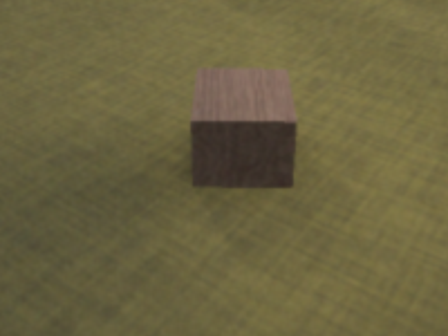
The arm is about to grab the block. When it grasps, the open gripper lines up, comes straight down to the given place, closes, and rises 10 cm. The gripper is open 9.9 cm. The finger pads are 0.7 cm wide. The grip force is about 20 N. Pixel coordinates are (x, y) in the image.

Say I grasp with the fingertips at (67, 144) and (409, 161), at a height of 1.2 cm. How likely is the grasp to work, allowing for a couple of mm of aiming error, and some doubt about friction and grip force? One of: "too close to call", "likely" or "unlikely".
likely
